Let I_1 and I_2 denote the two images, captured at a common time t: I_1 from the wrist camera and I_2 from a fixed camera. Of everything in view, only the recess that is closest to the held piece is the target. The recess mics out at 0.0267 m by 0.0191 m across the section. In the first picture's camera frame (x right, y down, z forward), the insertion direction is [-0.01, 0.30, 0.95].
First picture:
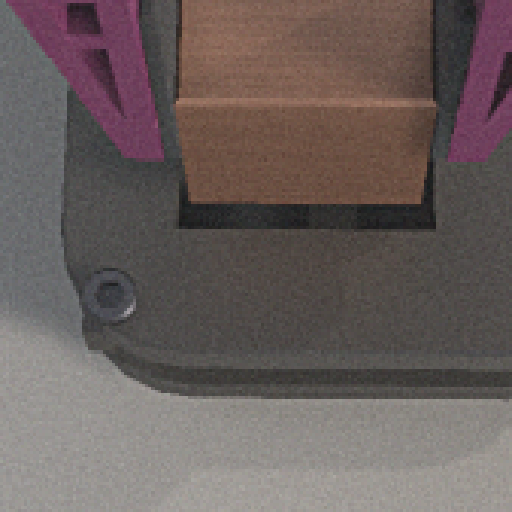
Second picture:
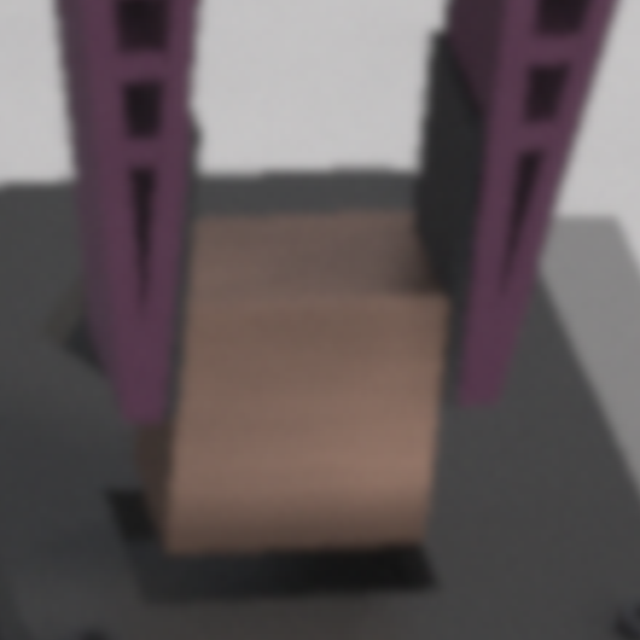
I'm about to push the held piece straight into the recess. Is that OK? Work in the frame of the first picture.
Yes. It's lined up and straight, so slide it straight in.
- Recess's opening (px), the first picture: (305, 141)
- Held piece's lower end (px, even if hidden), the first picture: (305, 134)
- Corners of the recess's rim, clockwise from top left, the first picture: (179, 56), (433, 58), (435, 230), (173, 228)
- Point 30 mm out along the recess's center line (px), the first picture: (306, 11)
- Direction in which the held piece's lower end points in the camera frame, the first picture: [-0.01, 0.30, 0.95]
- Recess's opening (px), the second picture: (270, 540)
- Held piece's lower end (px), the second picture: (277, 504)
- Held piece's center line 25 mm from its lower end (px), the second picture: (298, 261)
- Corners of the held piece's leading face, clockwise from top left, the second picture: (139, 467), (381, 455), (416, 542), (170, 554)
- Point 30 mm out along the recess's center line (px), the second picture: (296, 249)
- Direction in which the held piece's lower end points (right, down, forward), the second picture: [-0.03, 0.85, 0.53]
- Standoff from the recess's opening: 4.3 mm
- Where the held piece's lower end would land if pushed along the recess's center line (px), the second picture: (273, 545)
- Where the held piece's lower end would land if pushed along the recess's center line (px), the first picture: (305, 150)
